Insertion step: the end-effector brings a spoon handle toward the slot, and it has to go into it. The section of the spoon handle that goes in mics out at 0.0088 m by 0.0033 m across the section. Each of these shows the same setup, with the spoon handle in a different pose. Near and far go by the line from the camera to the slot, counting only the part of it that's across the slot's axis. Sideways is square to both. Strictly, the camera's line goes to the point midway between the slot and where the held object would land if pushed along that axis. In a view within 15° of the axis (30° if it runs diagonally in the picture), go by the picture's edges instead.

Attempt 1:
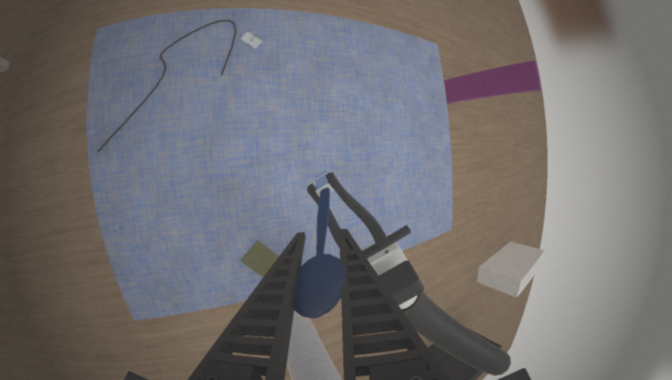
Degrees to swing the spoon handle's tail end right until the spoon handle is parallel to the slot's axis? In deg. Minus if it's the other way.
5
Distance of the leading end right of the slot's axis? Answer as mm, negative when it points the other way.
0.9
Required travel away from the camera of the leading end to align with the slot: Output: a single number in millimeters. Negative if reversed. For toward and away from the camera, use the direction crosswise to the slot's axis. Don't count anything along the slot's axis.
4.3
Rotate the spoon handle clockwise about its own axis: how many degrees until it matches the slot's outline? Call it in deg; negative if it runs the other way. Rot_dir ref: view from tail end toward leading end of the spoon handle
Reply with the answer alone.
-13
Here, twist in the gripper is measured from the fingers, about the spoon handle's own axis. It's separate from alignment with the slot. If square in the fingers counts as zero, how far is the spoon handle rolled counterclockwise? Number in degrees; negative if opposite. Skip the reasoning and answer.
13
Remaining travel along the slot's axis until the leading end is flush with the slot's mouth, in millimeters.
Hard to tell from this far: about 0 to 13 mm. A closer look would settle it.

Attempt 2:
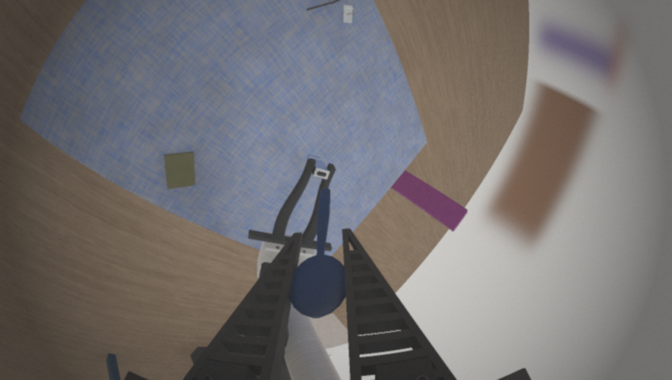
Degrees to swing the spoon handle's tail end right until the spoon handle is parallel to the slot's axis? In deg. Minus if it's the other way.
11
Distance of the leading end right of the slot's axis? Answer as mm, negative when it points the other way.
-3.3
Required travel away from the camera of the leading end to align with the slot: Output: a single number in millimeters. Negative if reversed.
-3.0
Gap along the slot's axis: 26.5 mm

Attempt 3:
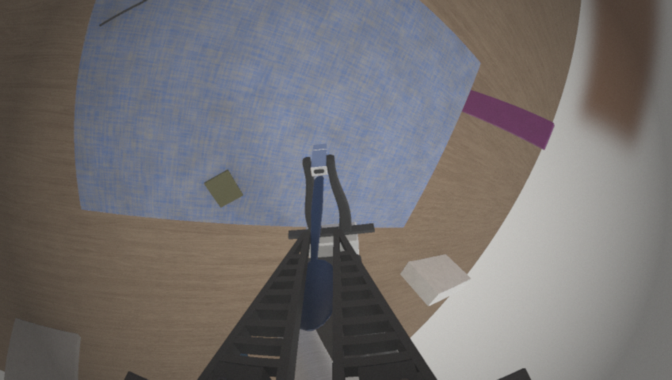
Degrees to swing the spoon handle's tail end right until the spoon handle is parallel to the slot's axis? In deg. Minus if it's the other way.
0
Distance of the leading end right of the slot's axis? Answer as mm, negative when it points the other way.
0.5
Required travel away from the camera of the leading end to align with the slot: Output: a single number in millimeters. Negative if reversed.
-0.1
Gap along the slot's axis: 9.1 mm

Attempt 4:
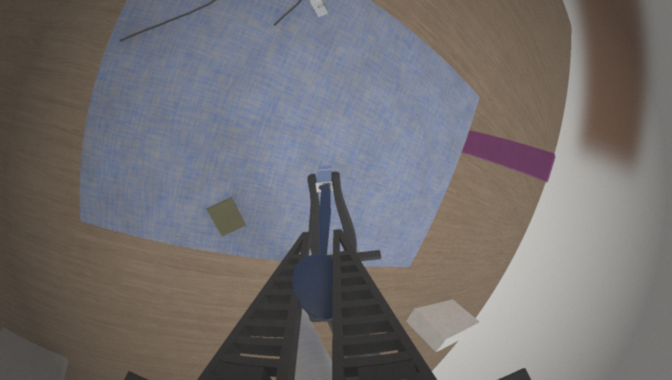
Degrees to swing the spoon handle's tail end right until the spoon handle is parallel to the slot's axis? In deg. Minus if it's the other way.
0
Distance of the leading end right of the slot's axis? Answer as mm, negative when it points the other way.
1.8
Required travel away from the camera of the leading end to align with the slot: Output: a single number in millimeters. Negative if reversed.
0.3
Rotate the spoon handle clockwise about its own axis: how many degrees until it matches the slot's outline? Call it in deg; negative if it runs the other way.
-26
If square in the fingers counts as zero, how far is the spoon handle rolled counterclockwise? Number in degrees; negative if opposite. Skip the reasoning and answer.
-26
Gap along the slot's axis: 0.2 mm

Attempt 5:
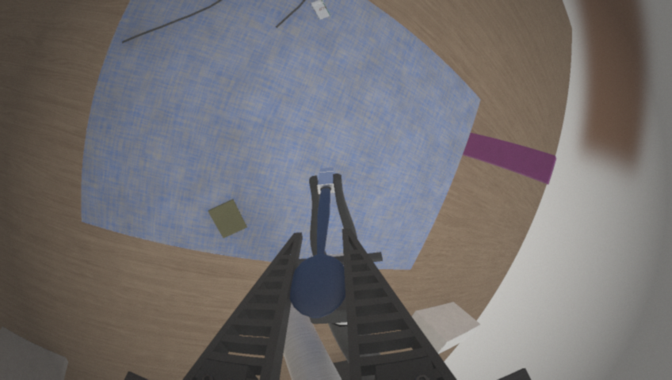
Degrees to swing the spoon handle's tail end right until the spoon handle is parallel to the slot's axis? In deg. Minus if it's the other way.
0
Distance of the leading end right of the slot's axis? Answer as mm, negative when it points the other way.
0.0
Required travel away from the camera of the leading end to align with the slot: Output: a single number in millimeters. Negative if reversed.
0.0
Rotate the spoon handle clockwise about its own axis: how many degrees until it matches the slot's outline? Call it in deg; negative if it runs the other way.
0
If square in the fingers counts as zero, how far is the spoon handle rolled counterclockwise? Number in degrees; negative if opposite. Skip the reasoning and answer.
0
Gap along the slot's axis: 0.2 mm

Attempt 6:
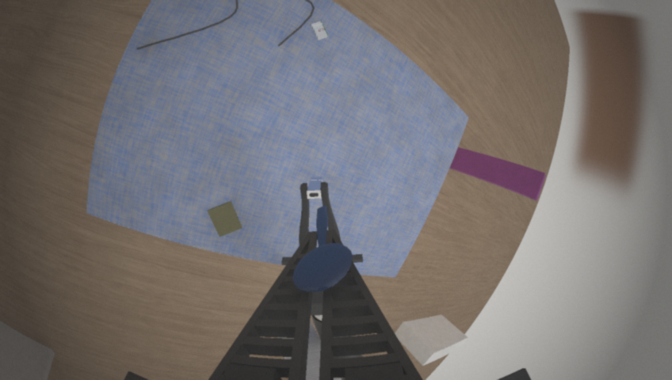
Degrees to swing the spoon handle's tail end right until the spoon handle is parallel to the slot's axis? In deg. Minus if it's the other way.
-1
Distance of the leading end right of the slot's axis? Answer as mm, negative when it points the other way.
9.4
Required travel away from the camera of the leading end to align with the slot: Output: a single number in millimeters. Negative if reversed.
1.7
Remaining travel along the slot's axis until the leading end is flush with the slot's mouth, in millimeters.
Hard to tell from this far: about 14 to 40 mm. A closer look would settle it.

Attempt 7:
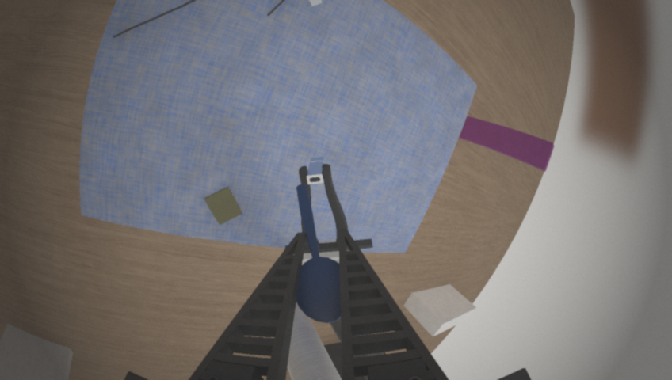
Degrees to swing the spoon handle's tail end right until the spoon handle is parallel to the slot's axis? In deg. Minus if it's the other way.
-11
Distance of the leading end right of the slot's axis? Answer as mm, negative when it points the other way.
-11.0
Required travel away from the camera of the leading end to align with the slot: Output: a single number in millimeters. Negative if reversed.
-3.7
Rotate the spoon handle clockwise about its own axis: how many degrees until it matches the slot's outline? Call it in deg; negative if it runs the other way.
0
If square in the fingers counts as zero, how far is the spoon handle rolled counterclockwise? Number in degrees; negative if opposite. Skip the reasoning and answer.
0
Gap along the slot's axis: 9.8 mm
